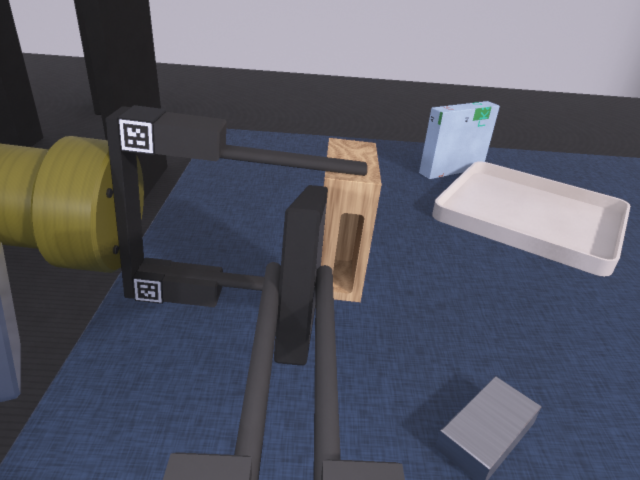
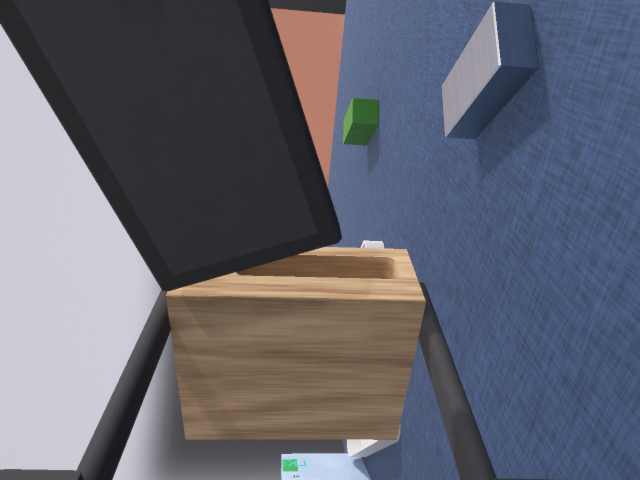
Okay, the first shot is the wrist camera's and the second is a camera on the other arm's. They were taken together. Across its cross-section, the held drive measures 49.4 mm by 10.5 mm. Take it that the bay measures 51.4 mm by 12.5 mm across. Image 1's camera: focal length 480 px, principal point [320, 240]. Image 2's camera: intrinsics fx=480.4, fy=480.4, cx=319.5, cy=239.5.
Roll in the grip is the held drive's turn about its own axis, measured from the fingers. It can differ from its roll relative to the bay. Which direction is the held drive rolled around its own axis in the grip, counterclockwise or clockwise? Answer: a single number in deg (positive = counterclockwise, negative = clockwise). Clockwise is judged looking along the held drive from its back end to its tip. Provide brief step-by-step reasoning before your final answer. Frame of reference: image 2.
Across its tip, its midline runs from [169, 282] to [337, 233]
Square in the fingers, that would run from [169, 283] to [337, 233]
So it's rolled about 1° clockwise
Answer: -1
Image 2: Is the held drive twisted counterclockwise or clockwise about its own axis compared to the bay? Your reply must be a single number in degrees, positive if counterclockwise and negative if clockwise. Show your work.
Across its tip, its midline runs from [169, 282] to [337, 233]
Matched to the bay, that would run from [170, 280] to [338, 235]
So it's rolled about 1° counterclockwise
Answer: +1
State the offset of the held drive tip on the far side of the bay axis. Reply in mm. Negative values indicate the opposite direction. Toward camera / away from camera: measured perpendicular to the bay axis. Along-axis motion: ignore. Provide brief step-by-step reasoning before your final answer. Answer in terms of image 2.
Image 2: tip at [252, 258], bay at [317, 265]
Image 1: tip at [313, 234], bay at [346, 255]
Let g be the gap along the axis, d the offset away from image 2's camera, and s the offset to the right in image 2
s ≈ -19.1 mm
In image 2 it looks 0.8 mm out along the axis: 0.83 g + 0.56 d + 0.04 s = 0.8
In image 1 it looks -16.9 mm across the axis (right is positive): 0.99 d - 0.12 s = -16.9
Solving: g = 15.0 mm, d = -19.4 mm
Answer: -19.4
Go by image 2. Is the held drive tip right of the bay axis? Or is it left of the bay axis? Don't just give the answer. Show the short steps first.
Tip at [252, 258], bay at [317, 265]
Gap along the axis ≈ 14.8 mm
Pushed straight in, it lands at [253, 302]
Its miss has a component of 63.6 px left
Scale that way ≈ 3.33 px/mm
Offset = 63.6 / 3.33 = 19.1 mm
Answer: Left
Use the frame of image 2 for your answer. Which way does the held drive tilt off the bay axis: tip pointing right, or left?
Right
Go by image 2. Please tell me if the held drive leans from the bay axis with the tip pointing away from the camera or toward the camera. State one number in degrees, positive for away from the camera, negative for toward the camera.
+1
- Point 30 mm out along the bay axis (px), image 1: [346, 287]
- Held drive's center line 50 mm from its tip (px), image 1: [306, 256]
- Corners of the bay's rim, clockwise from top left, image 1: [341, 212], [365, 215], [351, 293], [330, 291]
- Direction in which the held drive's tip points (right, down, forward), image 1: [0.04, -0.18, 0.98]
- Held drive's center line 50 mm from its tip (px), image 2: [168, 73]
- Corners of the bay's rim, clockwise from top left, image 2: [238, 253], [394, 257], [401, 279], [234, 275]
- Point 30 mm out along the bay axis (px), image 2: [323, 179]
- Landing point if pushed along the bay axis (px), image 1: [315, 220]
